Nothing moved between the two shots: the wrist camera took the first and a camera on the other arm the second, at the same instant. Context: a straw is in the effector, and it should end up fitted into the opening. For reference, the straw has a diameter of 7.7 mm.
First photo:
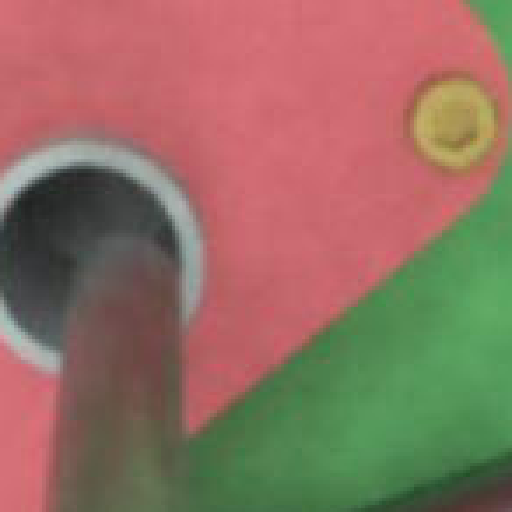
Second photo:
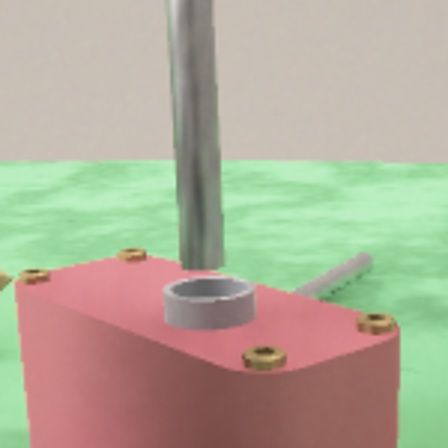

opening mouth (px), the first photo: (87, 263)
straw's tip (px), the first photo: (125, 291)
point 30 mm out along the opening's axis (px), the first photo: (76, 377)
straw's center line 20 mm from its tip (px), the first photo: (121, 367)
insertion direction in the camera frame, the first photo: [-0.06, -0.45, 0.89]
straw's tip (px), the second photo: (202, 265)
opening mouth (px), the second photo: (209, 288)
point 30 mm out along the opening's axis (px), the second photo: (201, 117)
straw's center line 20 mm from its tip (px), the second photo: (197, 150)
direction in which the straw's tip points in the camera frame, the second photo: [0.06, 0.96, 0.28]
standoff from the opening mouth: 4.7 mm
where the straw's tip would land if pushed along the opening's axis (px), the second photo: (203, 292)
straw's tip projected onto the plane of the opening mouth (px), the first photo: (126, 275)
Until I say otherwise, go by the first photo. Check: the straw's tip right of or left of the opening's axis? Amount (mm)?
2.7 mm right
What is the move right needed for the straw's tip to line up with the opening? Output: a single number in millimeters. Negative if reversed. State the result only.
-2.7
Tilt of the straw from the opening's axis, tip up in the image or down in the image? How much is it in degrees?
0°
